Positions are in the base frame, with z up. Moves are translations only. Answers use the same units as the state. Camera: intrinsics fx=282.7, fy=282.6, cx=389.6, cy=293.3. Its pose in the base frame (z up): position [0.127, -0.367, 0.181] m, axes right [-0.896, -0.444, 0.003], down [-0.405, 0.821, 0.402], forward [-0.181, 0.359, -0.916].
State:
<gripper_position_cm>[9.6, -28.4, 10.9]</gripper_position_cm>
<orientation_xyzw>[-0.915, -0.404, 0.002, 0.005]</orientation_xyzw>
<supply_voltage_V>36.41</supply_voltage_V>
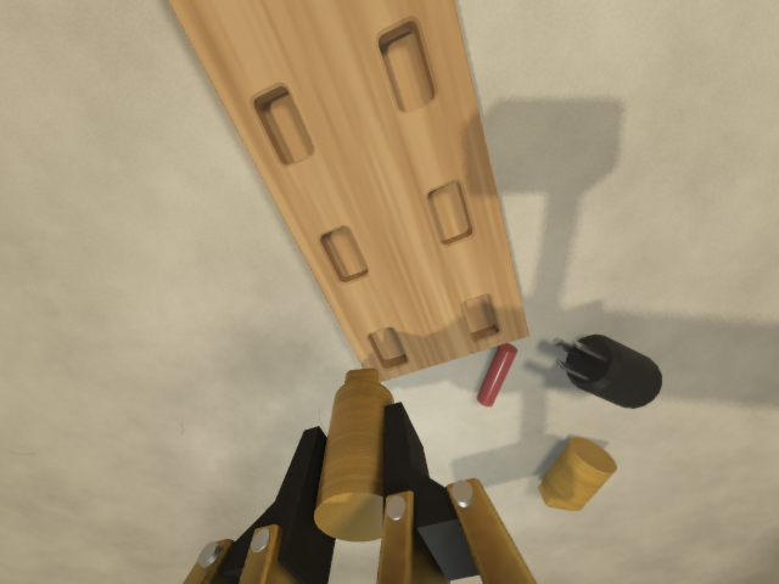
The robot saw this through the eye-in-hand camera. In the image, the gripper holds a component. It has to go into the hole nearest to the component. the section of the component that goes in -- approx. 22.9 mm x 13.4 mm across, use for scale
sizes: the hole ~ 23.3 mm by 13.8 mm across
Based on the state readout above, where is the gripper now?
[9.6, -28.4, 10.9]
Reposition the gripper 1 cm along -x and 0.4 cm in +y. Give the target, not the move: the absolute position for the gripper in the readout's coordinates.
[8.6, -28.0, 10.9]
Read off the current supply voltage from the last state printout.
36.41 V
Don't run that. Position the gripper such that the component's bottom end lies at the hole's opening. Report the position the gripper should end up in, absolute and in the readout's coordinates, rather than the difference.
[8.8, -29.0, 8.4]
